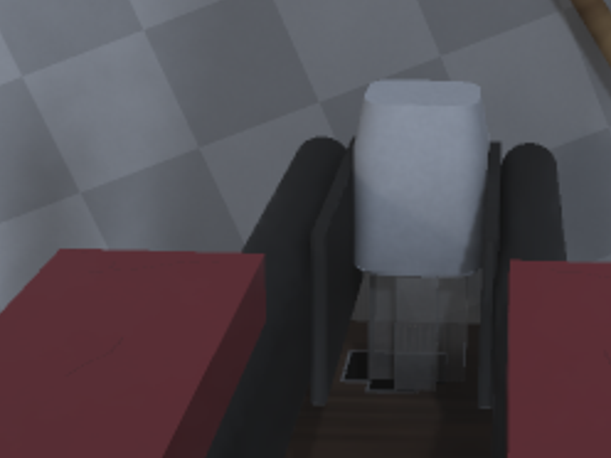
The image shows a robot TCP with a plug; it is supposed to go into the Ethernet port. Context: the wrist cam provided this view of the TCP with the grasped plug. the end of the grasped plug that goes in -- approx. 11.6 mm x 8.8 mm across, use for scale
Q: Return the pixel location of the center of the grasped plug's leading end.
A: (418, 367)

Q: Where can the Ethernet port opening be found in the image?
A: (396, 367)

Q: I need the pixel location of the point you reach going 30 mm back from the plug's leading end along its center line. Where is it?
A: (422, 139)

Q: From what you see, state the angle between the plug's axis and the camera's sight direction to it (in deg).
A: 60°

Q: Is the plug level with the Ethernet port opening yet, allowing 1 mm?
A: yes

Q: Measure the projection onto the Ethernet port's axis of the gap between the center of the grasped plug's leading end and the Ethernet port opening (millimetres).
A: 0.2 mm

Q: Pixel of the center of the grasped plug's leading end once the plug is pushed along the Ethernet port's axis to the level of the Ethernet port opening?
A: (418, 369)

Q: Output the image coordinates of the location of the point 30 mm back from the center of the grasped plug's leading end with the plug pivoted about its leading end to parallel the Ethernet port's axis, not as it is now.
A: (422, 138)

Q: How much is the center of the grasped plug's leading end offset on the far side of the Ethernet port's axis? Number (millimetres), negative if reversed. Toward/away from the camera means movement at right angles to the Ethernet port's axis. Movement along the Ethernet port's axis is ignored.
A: -0.7

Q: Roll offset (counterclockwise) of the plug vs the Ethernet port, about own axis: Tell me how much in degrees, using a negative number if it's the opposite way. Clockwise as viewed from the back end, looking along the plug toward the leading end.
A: 0
